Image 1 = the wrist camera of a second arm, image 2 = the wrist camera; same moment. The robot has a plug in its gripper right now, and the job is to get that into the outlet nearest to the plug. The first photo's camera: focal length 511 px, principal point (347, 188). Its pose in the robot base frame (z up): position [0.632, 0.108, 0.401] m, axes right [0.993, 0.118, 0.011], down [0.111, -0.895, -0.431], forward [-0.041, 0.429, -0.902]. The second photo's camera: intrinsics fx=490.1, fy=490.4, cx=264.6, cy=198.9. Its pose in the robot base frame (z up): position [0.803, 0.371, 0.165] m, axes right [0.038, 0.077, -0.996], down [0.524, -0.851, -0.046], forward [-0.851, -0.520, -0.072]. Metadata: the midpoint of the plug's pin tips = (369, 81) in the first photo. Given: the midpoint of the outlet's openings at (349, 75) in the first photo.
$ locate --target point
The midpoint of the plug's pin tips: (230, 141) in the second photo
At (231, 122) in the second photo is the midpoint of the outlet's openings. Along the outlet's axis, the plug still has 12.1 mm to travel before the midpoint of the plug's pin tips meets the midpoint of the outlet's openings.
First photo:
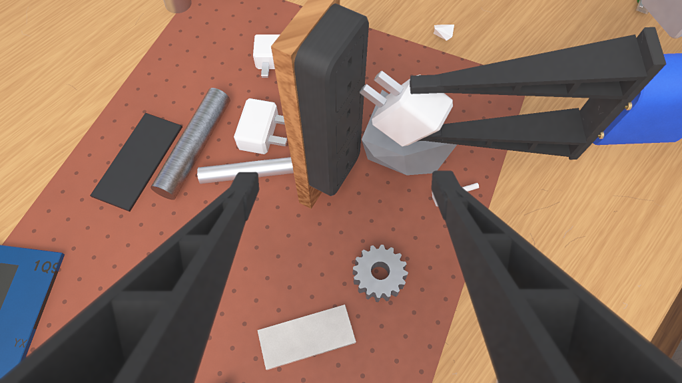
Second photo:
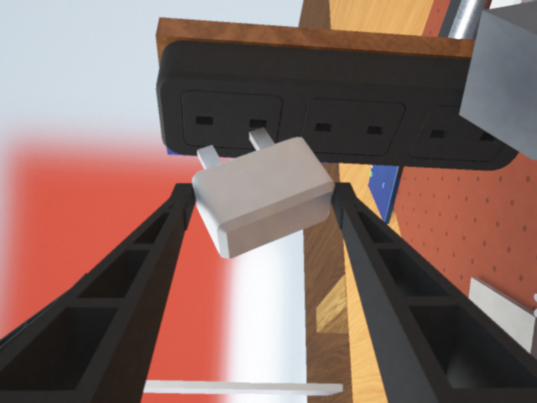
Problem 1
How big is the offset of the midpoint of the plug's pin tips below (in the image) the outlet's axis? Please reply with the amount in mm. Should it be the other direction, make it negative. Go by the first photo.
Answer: -1.3
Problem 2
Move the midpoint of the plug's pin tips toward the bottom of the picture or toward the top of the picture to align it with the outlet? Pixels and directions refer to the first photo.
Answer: down
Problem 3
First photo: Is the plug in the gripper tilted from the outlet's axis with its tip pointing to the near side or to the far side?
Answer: near side
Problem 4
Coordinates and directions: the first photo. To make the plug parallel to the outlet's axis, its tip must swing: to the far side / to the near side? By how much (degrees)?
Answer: far side, 22.1°
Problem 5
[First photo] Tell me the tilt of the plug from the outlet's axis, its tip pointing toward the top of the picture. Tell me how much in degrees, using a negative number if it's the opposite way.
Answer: 12.2
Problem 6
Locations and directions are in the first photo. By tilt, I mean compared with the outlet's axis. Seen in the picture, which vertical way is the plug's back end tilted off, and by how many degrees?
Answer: Down, 12.2°
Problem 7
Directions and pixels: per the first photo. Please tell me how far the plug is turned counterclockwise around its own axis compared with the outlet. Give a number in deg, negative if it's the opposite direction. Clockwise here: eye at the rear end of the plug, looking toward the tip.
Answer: 4.9
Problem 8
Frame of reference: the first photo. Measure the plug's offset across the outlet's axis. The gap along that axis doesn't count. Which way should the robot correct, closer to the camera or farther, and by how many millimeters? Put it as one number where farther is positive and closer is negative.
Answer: -1.1 mm
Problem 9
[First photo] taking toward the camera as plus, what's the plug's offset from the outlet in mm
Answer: -1.1 mm
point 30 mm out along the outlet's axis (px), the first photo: (396, 96)
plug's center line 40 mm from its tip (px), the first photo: (423, 122)
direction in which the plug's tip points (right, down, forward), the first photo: [-0.80, -0.56, -0.21]
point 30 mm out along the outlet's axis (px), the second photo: (228, 179)
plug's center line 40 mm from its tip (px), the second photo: (275, 217)
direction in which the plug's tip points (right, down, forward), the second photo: [-0.43, -0.73, 0.53]
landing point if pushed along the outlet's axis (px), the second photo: (231, 119)
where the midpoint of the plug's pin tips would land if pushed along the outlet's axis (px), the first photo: (350, 73)
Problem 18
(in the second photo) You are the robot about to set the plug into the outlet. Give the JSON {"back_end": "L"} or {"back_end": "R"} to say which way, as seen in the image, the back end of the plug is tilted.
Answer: {"back_end": "R"}
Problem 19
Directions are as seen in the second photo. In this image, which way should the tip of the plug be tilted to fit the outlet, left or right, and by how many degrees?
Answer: Right, 25.0 degrees
